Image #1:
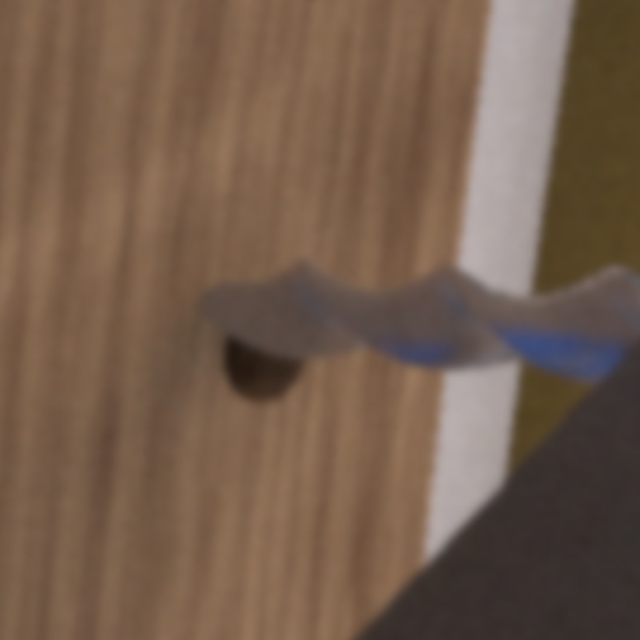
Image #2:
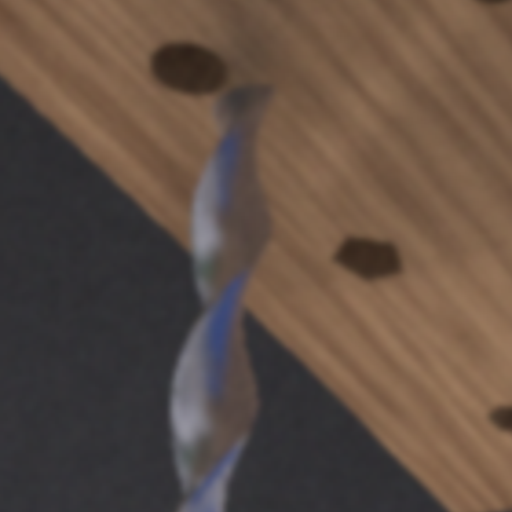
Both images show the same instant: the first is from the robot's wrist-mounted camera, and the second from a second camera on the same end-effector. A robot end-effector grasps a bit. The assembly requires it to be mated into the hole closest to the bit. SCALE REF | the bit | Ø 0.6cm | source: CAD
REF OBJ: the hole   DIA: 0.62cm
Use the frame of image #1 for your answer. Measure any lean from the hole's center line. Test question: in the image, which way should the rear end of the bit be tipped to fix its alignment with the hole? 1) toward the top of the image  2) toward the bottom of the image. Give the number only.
2
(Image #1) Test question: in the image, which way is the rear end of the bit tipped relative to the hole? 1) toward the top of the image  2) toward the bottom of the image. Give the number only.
1
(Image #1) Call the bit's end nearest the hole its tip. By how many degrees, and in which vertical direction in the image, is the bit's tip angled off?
5.7° down
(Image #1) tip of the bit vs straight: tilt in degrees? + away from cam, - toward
+2.2°
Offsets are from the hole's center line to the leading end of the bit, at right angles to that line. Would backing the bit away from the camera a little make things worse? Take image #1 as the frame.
No
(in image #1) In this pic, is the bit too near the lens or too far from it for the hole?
Too near
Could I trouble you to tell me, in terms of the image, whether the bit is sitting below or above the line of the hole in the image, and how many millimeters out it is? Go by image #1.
Above, 2.6 mm
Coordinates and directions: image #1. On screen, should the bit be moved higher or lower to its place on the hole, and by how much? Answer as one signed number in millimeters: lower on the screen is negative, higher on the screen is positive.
-2.6 mm
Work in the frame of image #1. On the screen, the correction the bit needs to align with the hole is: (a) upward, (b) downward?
(b) downward
